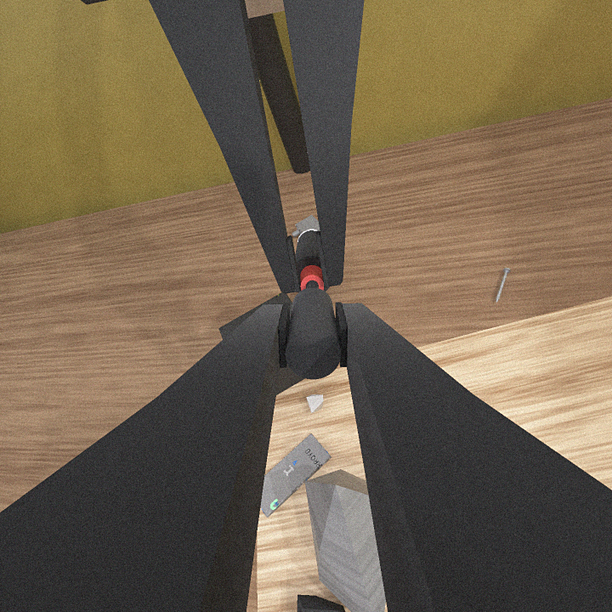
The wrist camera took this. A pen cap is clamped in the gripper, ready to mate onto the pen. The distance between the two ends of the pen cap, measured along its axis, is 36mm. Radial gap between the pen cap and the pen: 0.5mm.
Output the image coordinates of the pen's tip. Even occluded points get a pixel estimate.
[312, 294]

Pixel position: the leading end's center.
[312, 306]

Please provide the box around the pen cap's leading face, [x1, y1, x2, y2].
[292, 287, 332, 325]

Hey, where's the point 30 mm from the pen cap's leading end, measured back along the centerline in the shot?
[312, 344]

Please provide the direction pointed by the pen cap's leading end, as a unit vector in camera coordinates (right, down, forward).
[0.01, -0.31, 0.95]

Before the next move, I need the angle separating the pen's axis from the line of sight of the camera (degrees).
16°

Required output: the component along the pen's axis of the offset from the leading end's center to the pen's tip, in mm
20 mm

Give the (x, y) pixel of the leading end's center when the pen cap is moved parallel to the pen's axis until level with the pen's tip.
[312, 290]

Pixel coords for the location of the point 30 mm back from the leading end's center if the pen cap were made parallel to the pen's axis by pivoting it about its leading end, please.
[312, 344]

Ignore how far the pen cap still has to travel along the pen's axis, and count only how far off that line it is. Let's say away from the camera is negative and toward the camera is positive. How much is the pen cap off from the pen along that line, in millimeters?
+1 mm

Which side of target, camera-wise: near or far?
Near.
